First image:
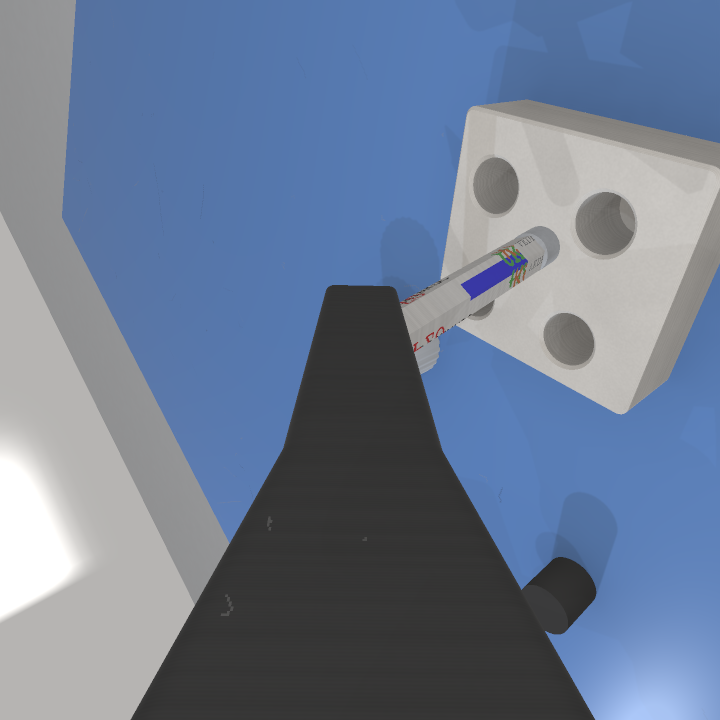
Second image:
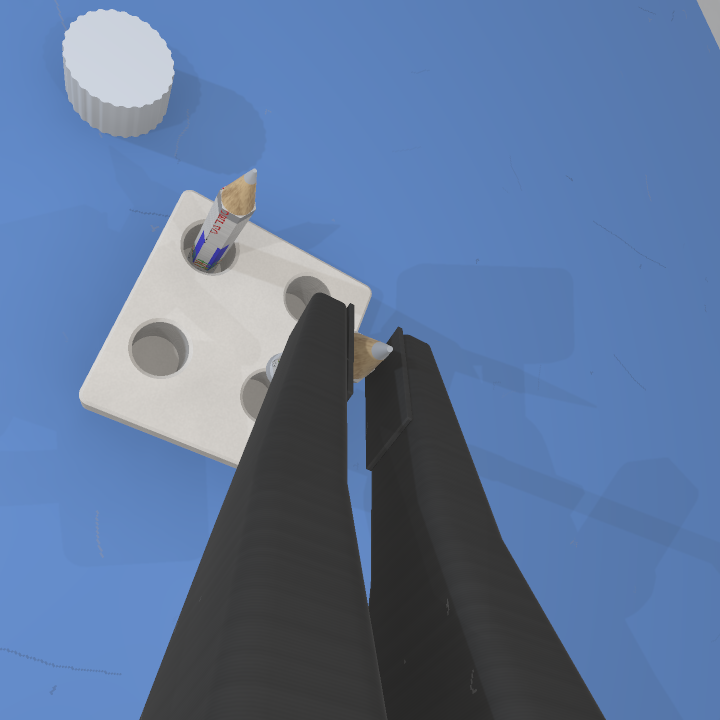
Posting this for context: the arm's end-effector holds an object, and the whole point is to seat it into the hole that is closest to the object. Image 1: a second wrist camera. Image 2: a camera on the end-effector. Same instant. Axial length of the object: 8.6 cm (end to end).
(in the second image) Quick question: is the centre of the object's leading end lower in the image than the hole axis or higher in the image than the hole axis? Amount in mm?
Higher, 6.4 mm
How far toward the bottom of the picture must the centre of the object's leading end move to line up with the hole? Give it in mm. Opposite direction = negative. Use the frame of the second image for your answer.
+6.4
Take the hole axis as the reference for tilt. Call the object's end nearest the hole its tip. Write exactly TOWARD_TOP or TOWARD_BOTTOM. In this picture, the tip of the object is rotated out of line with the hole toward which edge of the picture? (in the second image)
TOWARD_TOP
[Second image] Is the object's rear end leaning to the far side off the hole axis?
No
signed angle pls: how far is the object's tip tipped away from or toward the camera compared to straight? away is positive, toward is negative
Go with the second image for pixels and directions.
+6°
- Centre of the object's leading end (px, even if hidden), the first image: (542,244)
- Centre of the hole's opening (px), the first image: (602,224)
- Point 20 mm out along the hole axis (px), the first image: (562,240)
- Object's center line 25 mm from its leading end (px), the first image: (492,275)
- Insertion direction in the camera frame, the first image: [0.74, -0.33, 0.58]
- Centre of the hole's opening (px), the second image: (269,396)
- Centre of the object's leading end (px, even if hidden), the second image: (282,370)
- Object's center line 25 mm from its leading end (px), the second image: (301,366)
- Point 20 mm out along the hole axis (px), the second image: (286,391)
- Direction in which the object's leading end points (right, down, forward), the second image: [-0.33, 0.06, 0.94]
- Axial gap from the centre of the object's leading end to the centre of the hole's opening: 18.8 mm
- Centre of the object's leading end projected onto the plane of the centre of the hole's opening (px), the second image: (266,377)
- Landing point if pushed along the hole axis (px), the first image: (580,230)
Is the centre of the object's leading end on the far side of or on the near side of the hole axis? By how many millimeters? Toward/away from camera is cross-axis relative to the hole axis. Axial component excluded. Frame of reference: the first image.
Far side, 6.5 mm
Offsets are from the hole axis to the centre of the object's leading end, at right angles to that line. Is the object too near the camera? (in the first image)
No
